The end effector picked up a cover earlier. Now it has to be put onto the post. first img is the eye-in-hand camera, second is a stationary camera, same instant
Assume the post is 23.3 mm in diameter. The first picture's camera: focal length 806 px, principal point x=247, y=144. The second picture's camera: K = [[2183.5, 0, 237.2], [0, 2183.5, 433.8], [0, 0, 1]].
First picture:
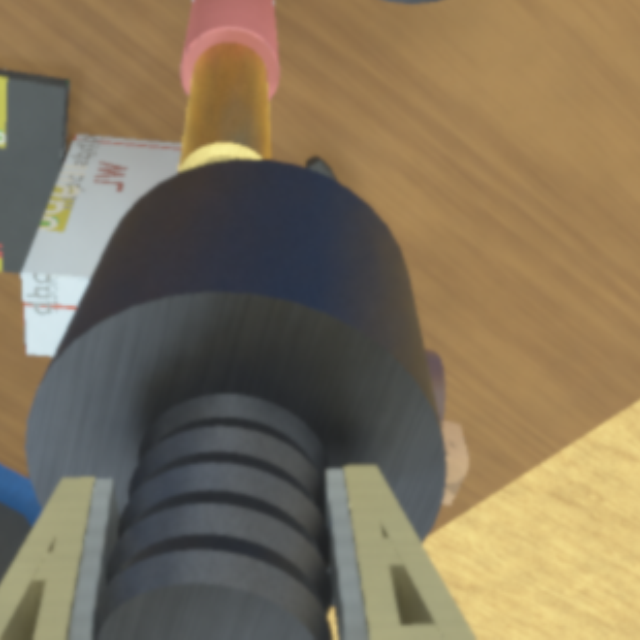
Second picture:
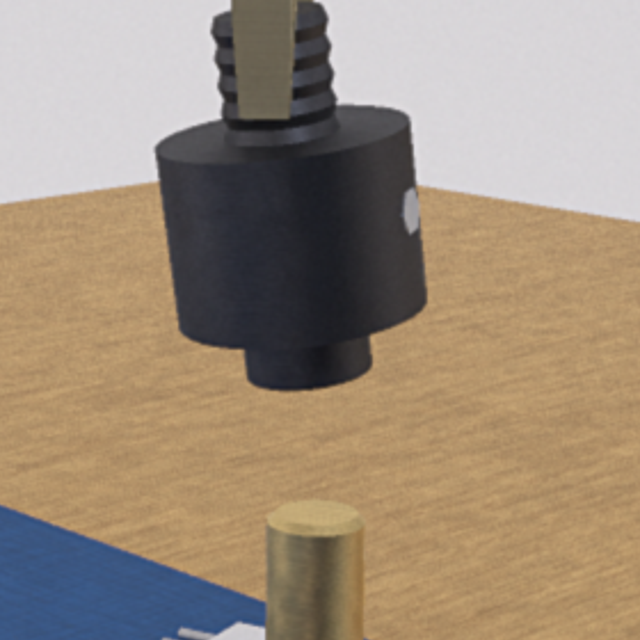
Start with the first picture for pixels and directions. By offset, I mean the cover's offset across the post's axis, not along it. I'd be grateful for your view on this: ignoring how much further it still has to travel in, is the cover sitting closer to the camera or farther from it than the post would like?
closer
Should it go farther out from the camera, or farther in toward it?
Farther out from the camera, 3.3 mm.
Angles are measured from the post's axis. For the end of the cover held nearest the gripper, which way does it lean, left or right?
left
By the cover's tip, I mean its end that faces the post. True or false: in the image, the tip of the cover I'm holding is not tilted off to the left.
True
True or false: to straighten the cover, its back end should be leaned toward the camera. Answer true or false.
false
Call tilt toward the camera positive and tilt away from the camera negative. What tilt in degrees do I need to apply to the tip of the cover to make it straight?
+6.7°
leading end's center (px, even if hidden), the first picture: x=258, y=261
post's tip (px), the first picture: x=224, y=189
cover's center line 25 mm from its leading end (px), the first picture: x=249, y=334
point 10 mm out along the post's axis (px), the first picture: x=223, y=213
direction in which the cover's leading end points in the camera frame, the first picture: [0.07, -0.38, 0.92]
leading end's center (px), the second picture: x=309, y=371
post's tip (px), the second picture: x=316, y=512
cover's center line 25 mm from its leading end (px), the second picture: x=297, y=268
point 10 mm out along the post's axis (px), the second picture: x=317, y=471
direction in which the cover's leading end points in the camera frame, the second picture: [0.12, 0.94, 0.32]
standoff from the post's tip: 32.0 mm
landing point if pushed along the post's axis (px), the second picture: x=307, y=501
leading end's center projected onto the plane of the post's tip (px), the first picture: x=256, y=178
